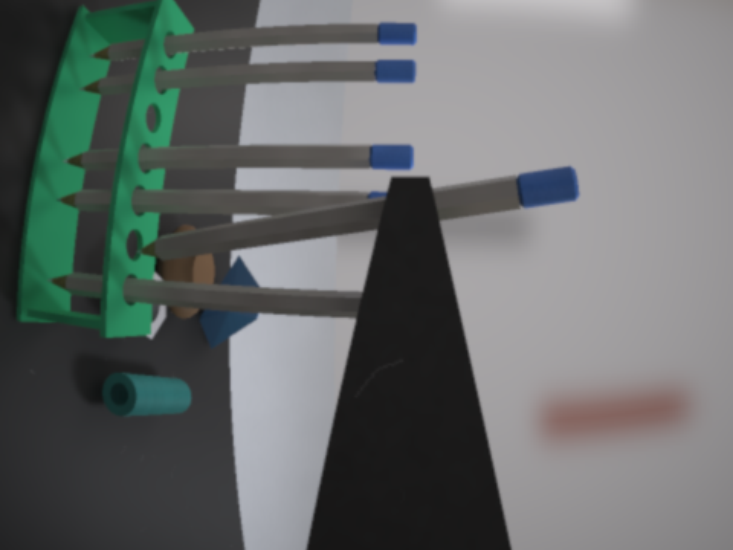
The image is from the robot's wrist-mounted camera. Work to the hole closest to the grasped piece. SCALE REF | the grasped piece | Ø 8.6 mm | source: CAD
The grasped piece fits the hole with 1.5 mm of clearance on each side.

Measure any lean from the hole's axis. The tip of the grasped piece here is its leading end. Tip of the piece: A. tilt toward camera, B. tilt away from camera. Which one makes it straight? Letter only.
A
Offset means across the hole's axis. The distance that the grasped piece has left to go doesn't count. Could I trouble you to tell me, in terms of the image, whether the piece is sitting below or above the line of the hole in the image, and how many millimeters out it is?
Below, 2.5 mm
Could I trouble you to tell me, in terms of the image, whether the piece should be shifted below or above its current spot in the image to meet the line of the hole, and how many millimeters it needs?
Above, 2.5 mm
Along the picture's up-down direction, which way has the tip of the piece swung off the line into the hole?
Downward
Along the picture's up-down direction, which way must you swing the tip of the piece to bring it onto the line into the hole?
Upward
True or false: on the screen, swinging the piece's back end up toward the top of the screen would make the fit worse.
True
